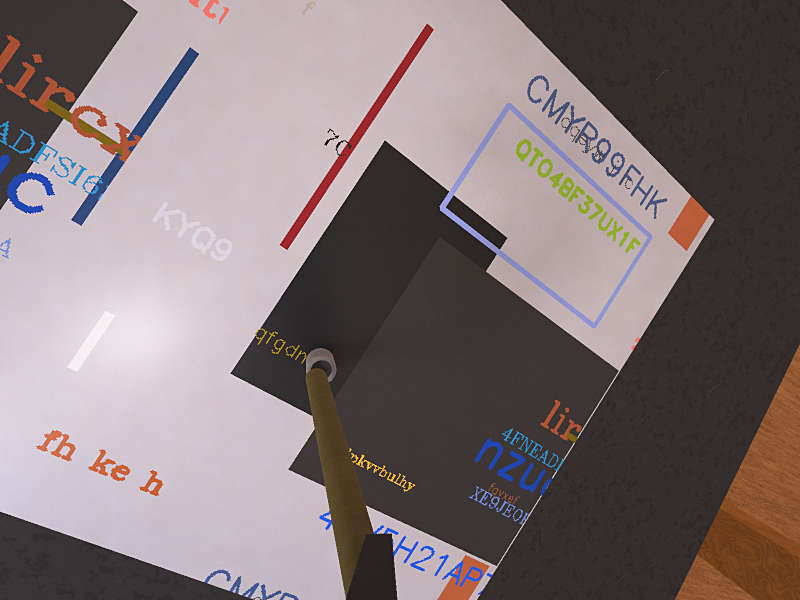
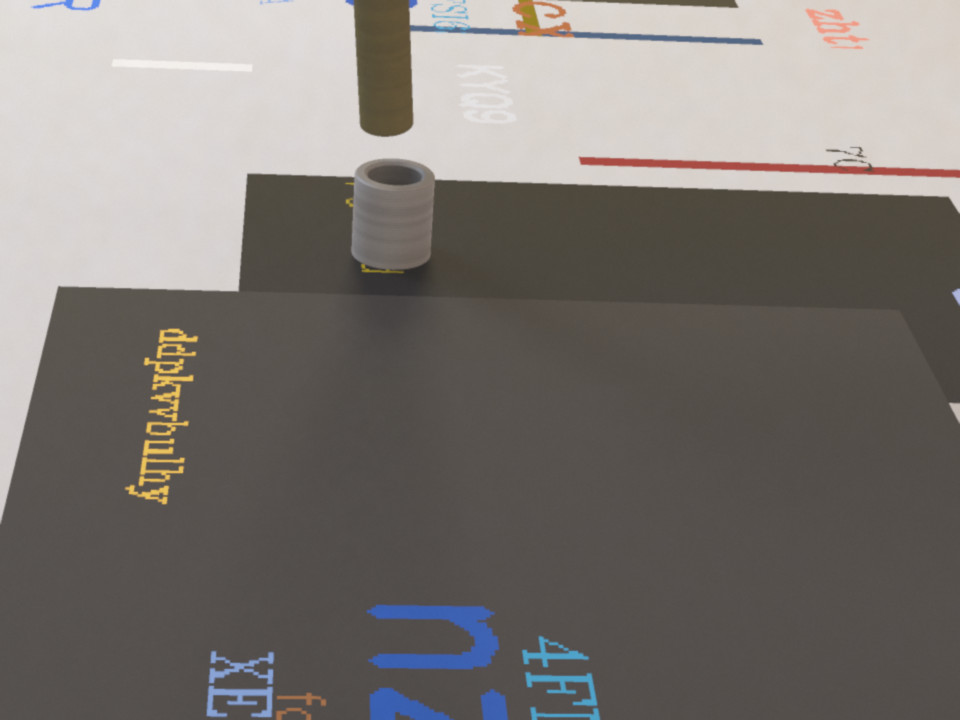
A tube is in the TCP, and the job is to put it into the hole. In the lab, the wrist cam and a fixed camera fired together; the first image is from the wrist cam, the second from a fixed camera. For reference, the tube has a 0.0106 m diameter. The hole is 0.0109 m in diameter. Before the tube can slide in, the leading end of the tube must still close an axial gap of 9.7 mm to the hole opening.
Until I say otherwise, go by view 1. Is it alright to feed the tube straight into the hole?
No. Swing the tube's rear end 3.4° left and 9.2° towards the camera, pivoting on its tip. Move the tube 3 mm right. Then slide it straight in.
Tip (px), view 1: (316, 377)
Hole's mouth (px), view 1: (321, 370)
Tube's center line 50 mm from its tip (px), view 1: (330, 436)
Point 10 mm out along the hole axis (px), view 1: (322, 376)
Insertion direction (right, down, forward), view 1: [-0.25, -0.12, 0.96]
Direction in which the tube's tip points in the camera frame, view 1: [-0.31, -0.27, 0.91]
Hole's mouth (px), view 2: (394, 173)
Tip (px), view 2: (386, 123)
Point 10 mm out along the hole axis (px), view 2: (397, 126)
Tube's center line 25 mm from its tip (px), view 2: (381, 9)
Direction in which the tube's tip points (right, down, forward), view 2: [0.01, 0.80, 0.60]
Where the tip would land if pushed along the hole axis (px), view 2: (384, 168)
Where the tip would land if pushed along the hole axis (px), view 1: (315, 371)
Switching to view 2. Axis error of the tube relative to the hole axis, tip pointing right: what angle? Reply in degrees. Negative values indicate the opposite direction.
4.5
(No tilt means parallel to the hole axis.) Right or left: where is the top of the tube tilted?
left
